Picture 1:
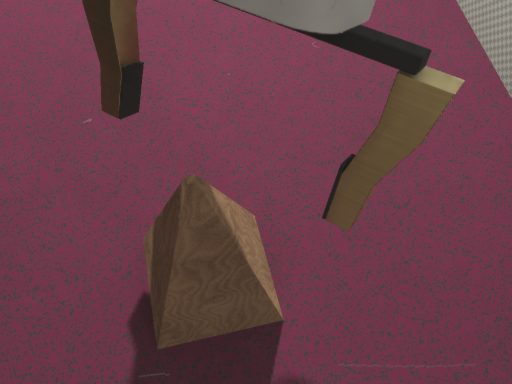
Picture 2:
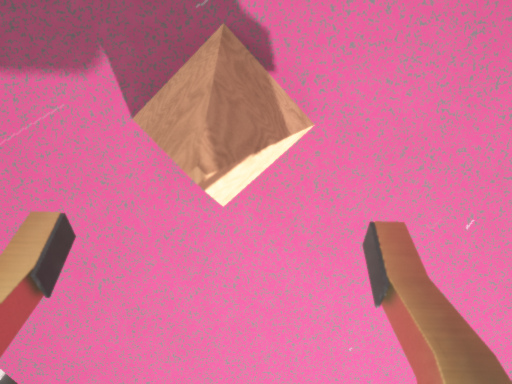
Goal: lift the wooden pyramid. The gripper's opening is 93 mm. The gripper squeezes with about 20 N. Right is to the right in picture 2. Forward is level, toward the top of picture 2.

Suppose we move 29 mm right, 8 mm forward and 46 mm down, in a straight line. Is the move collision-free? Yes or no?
No

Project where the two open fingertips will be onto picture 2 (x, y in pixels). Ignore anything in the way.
[186, 160] and [411, 166]

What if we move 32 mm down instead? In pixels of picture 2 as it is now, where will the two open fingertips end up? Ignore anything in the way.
[107, 190] and [345, 197]

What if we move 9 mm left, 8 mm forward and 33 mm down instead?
[82, 170] and [322, 177]

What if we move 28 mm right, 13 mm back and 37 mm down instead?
[183, 217] and [409, 223]

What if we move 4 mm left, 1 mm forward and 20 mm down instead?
[84, 199] and [342, 206]
